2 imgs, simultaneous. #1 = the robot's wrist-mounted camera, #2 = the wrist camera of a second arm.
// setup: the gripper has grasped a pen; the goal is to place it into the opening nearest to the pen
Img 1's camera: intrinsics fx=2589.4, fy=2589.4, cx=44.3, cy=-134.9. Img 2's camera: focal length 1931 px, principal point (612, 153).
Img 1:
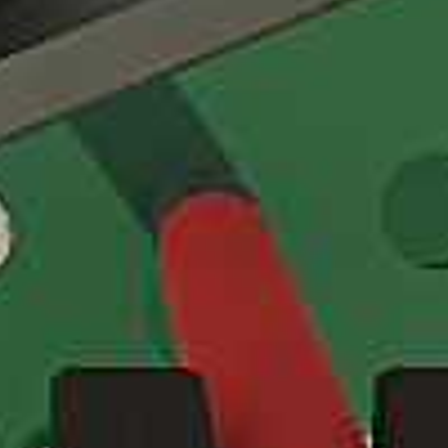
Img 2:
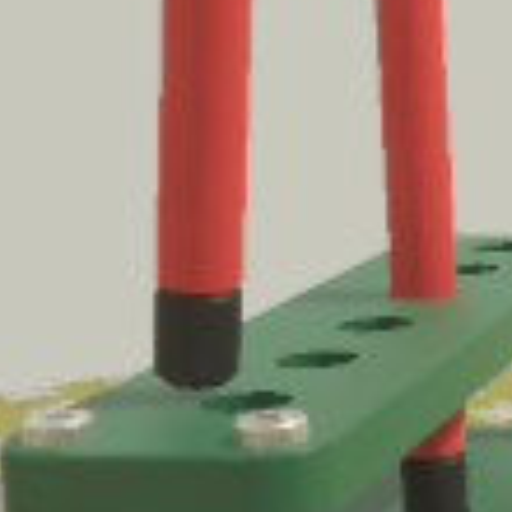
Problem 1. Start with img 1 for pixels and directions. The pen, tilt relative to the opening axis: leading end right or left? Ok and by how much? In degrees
Right, 1°
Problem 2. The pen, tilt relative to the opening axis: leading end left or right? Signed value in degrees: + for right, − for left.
1
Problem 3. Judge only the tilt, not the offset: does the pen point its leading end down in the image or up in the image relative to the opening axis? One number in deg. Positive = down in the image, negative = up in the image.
-9
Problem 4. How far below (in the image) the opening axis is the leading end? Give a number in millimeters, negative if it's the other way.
-6.6
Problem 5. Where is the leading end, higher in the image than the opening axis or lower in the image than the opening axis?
Higher
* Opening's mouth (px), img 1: (201, 310)
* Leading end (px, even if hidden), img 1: (205, 222)
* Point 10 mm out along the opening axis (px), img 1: (213, 319)
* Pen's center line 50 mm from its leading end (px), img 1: (261, 392)
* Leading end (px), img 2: (196, 379)
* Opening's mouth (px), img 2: (245, 402)
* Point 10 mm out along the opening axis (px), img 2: (239, 298)
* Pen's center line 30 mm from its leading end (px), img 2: (205, 74)
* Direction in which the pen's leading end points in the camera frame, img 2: [-0.07, 0.98, 0.20]
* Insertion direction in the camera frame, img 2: [0.04, 0.99, 0.10]
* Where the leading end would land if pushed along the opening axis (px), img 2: (197, 395)
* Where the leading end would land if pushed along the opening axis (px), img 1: (203, 221)
